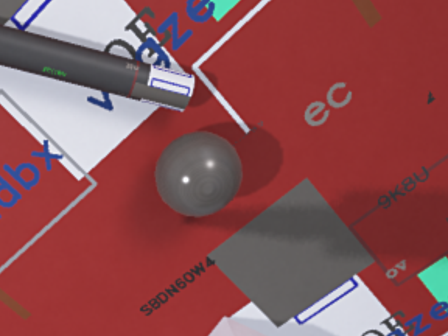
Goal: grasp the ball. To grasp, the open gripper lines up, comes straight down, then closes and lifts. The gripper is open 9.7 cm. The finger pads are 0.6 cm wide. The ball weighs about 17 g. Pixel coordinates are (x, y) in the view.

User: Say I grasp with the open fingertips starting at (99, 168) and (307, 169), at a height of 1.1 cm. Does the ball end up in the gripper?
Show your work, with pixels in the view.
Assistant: Way in: clear.
The fingers overlap it by 2.7 cm from their tips.
Width at the pads: 3.7 cm
Once gripped, the pads press on it head-on.
Weight: about 17 g
Center of mass: (197, 174), 0.1 cm horizontally from the middle of where it's gripped
The pads can hold that.
Answer: Yes
